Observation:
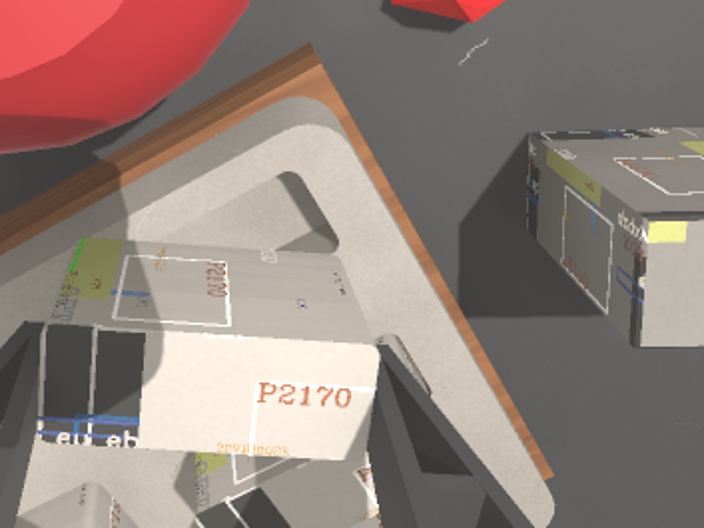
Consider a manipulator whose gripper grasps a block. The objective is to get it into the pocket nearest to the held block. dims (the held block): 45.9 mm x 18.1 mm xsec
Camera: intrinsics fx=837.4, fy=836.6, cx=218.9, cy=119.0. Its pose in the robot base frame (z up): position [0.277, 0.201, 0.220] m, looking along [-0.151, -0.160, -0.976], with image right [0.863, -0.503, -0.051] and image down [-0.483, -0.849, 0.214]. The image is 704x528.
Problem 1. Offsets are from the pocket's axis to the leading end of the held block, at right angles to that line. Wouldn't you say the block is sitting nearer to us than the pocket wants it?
Yes
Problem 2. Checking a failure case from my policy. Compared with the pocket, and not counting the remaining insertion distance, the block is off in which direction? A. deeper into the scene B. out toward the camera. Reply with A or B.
B
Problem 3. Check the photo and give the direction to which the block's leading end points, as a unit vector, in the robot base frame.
[-0.05, 0.05, -1.00]
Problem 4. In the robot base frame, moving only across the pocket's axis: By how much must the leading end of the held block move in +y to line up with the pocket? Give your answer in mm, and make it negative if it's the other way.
-1.1
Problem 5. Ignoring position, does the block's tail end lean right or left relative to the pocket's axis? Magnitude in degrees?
left, 1°
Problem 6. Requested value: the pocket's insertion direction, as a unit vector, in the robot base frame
[0.00, 0.19, -0.98]
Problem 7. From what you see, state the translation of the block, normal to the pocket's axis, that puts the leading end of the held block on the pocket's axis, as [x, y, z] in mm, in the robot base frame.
[0.0, -1.1, -0.2]
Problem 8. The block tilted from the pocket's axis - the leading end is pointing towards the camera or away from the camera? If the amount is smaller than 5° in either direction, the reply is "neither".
away
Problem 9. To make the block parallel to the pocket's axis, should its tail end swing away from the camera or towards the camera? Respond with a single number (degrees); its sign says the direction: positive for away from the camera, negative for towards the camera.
9
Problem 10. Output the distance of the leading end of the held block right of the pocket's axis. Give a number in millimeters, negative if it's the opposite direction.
-0.5
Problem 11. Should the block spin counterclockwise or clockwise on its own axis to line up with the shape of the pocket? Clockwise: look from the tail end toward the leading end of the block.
counterclockwise
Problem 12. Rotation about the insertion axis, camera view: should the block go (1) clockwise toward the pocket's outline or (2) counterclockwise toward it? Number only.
2
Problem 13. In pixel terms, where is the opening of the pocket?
(207, 267)
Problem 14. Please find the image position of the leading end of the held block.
(205, 294)
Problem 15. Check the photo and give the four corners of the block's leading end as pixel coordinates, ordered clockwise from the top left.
(75, 235), (343, 255), (330, 350), (70, 332)
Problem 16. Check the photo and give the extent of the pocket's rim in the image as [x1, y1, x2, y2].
[70, 166, 344, 360]
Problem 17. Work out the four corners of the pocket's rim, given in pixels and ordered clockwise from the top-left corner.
(70, 287), (294, 166), (344, 247), (127, 360)
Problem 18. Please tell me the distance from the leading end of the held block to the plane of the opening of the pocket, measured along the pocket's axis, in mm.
10.2 mm
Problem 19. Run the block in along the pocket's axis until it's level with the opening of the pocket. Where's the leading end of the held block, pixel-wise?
(203, 263)
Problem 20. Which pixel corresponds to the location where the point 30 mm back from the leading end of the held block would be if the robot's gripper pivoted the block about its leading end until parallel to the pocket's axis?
(212, 415)
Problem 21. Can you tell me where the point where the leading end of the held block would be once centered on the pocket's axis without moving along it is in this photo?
(208, 298)
